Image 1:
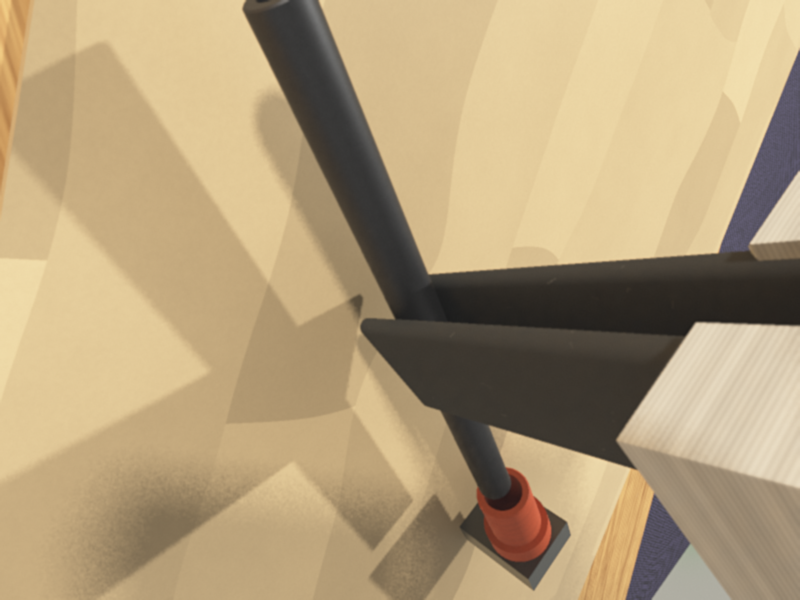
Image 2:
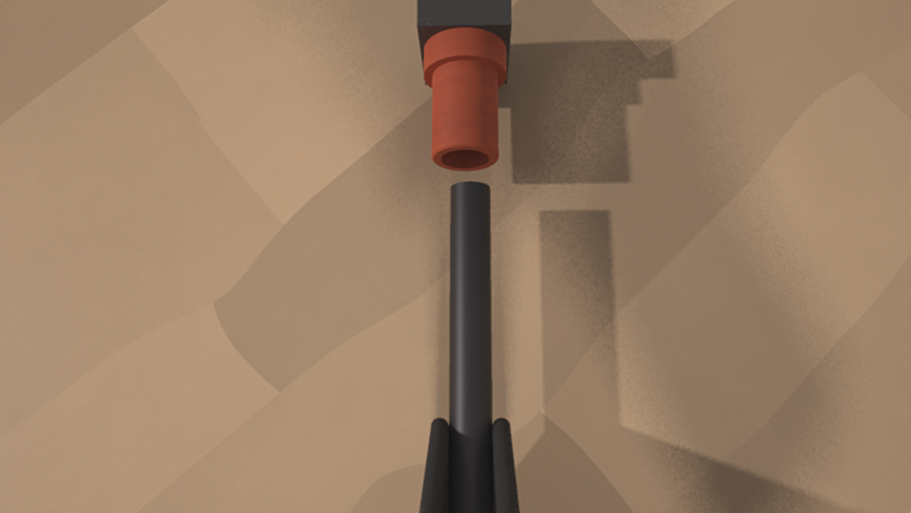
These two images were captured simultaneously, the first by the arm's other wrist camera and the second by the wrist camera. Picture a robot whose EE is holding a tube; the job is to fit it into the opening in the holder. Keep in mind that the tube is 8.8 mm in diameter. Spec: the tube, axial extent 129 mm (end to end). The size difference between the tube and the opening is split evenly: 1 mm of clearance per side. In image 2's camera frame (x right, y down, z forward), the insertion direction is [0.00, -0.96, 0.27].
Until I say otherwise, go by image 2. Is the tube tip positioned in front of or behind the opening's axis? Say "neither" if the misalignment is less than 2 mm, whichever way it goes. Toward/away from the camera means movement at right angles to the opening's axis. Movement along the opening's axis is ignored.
neither
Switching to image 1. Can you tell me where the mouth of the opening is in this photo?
[502, 491]
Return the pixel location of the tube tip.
[494, 483]
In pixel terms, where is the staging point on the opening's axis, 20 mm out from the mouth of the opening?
[487, 457]
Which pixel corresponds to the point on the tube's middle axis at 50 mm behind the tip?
[446, 376]
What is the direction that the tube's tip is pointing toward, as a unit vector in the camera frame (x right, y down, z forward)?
[0.31, 0.66, 0.69]
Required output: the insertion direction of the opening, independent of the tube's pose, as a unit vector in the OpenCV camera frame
[0.31, 0.65, 0.69]
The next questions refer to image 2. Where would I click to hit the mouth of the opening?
[465, 159]
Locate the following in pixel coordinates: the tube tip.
[470, 188]
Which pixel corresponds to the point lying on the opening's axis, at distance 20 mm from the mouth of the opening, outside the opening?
[465, 246]
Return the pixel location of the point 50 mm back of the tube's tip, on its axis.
[470, 424]
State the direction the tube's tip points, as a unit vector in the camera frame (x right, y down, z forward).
[0.00, -0.96, 0.27]
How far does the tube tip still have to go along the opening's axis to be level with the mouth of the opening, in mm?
6.7 mm
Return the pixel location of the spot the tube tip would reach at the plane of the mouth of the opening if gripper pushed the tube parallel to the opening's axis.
[470, 160]
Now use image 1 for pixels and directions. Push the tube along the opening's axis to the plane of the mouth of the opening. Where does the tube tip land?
[499, 494]
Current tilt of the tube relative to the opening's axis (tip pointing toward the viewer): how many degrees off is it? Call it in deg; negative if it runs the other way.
0.3
